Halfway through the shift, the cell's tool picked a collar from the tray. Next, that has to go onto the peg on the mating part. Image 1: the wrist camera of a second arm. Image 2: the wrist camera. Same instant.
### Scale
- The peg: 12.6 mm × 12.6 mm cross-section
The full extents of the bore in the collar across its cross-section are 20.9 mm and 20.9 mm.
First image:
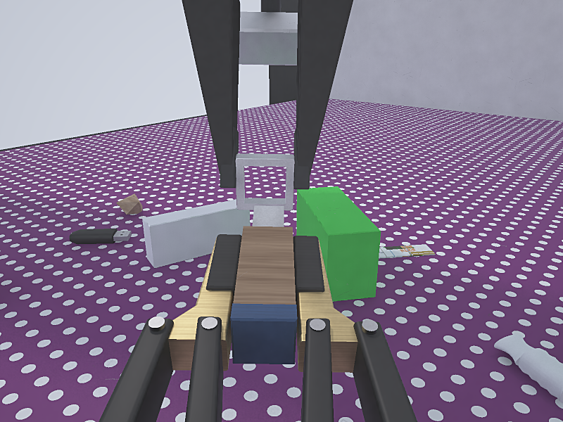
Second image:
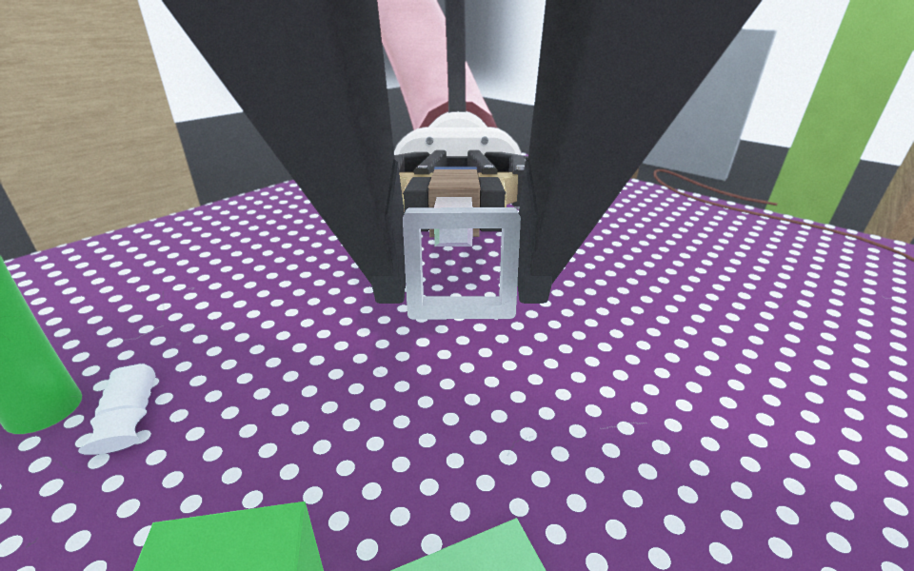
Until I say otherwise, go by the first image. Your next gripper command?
It's lined up and straight, so push it straight on.
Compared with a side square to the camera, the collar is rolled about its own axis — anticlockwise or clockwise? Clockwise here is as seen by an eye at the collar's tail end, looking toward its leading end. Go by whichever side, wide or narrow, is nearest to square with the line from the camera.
Clockwise
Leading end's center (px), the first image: (265, 185)
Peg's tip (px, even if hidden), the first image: (269, 216)
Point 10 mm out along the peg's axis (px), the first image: (269, 204)
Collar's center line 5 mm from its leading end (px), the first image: (265, 180)
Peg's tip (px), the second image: (453, 229)
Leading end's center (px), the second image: (461, 260)
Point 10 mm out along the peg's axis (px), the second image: (452, 238)
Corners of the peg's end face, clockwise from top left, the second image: (439, 215), (467, 215), (467, 242), (439, 242)
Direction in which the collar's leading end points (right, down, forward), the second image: [0.00, -0.39, 0.92]
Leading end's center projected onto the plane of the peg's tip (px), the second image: (461, 230)
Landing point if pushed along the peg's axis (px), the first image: (263, 216)
